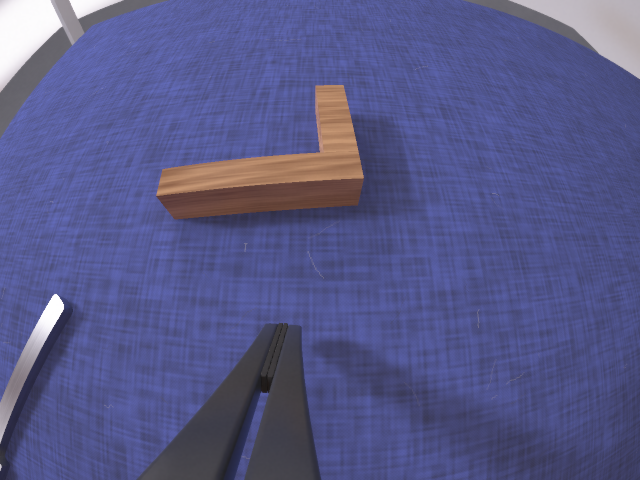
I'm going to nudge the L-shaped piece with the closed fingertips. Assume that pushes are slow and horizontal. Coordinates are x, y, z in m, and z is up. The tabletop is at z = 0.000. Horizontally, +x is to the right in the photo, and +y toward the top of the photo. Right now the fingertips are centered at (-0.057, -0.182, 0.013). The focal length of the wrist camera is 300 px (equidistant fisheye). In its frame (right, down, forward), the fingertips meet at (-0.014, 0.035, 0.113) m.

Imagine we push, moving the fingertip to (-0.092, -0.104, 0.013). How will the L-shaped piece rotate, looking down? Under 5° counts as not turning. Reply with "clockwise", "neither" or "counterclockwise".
clockwise

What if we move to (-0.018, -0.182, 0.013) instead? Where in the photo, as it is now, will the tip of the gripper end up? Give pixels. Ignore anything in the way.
(383, 329)
